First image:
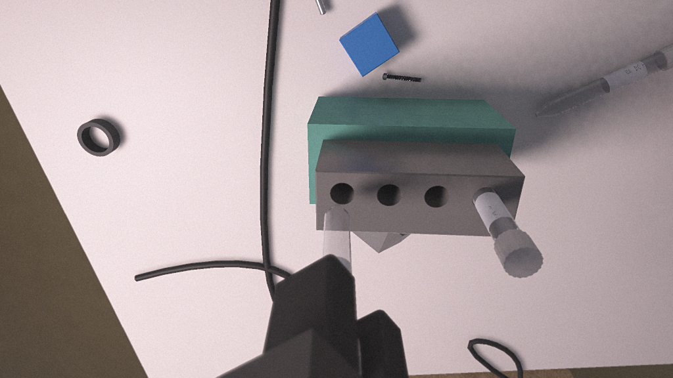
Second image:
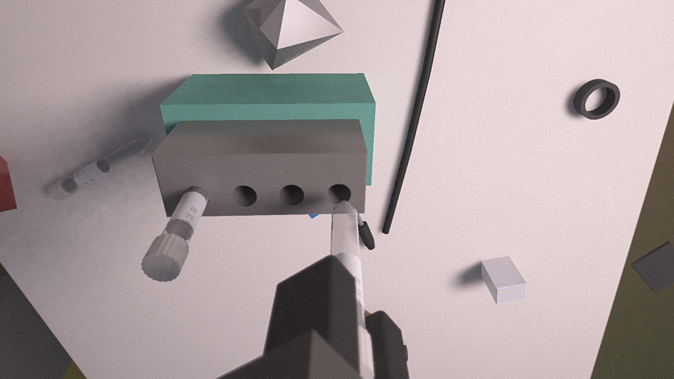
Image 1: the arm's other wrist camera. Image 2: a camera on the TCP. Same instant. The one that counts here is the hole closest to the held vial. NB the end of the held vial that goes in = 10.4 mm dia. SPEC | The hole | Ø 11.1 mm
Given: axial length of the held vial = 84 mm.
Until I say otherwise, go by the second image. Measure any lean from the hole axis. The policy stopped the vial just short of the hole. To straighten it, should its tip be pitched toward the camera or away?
Its tip should be pitched toward the camera.
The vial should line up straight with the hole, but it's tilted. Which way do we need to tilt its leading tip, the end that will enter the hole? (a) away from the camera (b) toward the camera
b
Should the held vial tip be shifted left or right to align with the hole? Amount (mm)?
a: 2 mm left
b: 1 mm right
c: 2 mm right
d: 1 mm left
a
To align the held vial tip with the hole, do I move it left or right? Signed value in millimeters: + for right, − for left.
-2
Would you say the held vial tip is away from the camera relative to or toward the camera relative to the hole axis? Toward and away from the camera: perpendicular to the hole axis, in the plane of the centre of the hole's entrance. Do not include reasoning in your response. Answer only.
Toward
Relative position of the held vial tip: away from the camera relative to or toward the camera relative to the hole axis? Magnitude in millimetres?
Toward, 1 mm
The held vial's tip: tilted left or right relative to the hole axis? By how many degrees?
Right, 3°
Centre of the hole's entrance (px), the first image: [342, 193]
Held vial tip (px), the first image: [337, 206]
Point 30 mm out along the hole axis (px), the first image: [338, 229]
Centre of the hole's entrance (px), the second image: [338, 194]
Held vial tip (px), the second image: [344, 202]
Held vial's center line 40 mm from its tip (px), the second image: [345, 262]
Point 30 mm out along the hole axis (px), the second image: [342, 234]
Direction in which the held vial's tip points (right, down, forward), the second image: [0.01, -0.48, 0.88]
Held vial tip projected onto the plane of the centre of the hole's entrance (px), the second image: [342, 191]
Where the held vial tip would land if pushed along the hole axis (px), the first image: [338, 196]
